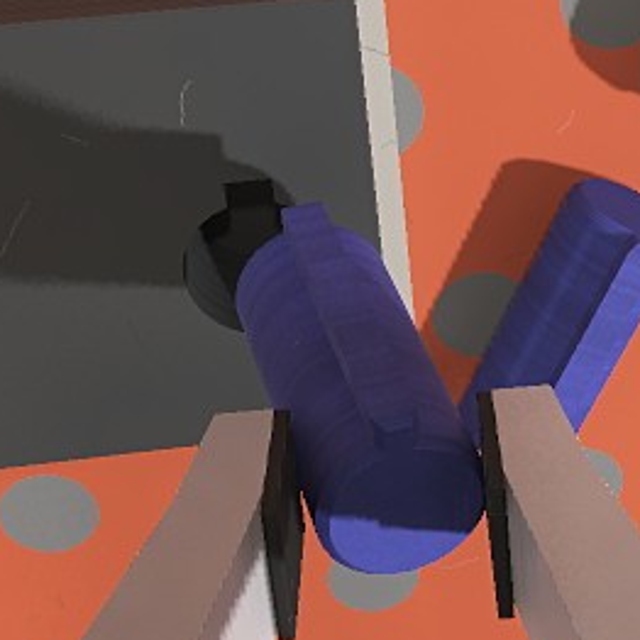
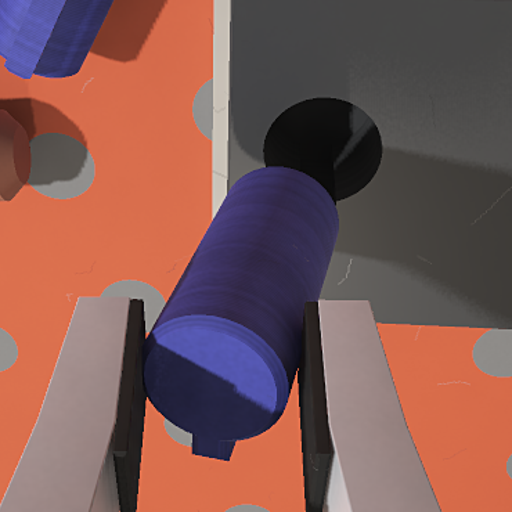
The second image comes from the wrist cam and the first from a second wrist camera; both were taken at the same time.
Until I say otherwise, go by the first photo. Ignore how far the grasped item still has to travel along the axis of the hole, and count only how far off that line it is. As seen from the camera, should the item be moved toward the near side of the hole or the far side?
far
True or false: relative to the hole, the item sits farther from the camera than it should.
False
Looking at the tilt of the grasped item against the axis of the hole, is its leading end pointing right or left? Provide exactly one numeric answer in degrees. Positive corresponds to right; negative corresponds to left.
-11
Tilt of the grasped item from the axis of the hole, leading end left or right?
left
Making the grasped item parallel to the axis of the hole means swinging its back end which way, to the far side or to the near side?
near side
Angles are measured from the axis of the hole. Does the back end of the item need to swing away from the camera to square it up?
No
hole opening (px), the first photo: (260, 269)
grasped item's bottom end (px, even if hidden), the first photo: (309, 285)
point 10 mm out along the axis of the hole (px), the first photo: (261, 313)
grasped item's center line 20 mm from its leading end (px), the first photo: (354, 389)
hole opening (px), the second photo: (322, 152)
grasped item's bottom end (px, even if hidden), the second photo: (281, 217)
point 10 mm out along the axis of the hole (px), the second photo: (324, 185)
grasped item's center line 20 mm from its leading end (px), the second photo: (250, 290)
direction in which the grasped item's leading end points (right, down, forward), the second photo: [0.24, -0.48, 0.84]
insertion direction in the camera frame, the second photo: [0.06, -0.55, 0.83]
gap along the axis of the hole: 12.4 mm
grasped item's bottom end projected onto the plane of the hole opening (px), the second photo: (282, 175)
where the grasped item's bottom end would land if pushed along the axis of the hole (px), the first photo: (306, 232)
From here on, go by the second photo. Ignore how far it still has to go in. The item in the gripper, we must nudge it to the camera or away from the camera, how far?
To the camera, 3.8 mm.
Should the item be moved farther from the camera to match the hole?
No
